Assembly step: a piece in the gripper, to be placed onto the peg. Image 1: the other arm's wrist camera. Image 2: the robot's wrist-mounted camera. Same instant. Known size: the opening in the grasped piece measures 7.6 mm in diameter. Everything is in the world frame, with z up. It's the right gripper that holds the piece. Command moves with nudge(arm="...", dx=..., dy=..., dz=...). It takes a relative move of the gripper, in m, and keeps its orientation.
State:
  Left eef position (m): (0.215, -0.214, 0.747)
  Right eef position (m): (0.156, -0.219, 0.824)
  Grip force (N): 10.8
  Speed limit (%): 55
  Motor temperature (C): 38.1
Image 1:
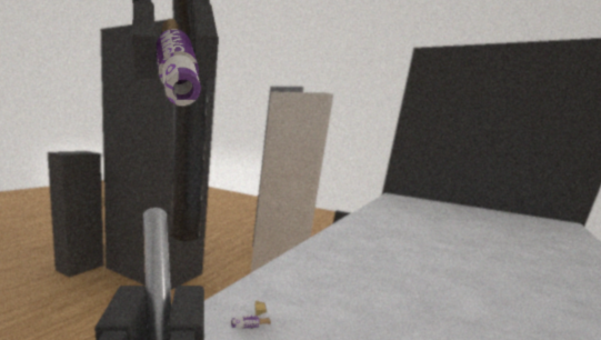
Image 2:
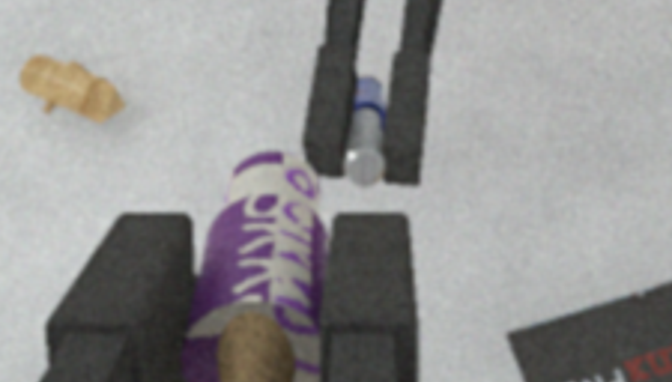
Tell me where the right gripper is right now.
(0.156, -0.219, 0.824)
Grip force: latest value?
10.8 N
